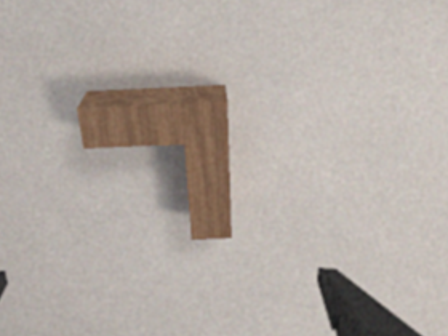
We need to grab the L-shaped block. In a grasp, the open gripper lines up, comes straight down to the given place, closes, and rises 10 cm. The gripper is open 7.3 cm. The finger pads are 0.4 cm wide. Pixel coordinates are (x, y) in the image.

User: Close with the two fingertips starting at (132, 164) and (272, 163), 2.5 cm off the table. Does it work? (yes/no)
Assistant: no
